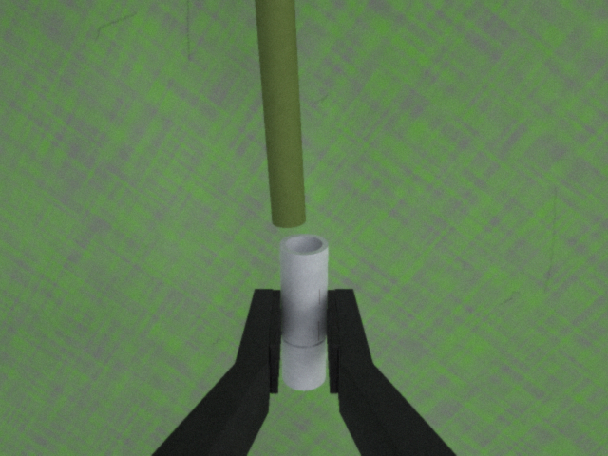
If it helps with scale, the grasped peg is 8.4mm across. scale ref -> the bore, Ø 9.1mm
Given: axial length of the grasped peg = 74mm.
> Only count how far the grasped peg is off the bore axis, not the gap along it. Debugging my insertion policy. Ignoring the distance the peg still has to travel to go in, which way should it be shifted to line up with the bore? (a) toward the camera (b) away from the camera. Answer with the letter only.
a
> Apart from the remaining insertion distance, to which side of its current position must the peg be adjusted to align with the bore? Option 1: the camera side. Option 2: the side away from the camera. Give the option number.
1
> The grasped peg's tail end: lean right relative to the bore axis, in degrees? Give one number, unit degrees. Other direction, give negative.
-3
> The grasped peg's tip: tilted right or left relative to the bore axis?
right
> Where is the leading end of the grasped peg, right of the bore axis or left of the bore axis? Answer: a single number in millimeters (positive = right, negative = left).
-3.7
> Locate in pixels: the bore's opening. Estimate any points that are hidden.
[304, 243]
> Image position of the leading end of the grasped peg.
[288, 221]
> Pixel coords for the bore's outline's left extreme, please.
[285, 244]
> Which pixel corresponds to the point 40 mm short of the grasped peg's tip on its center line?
[278, 54]
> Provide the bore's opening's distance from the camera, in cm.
14.1 cm
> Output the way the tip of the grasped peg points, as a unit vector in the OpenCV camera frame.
[0.05, 0.91, 0.41]
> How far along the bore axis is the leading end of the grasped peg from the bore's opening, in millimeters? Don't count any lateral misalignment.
4.3 mm
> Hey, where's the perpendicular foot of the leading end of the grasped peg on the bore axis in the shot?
[304, 227]
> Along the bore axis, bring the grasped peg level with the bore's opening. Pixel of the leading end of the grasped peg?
[289, 236]
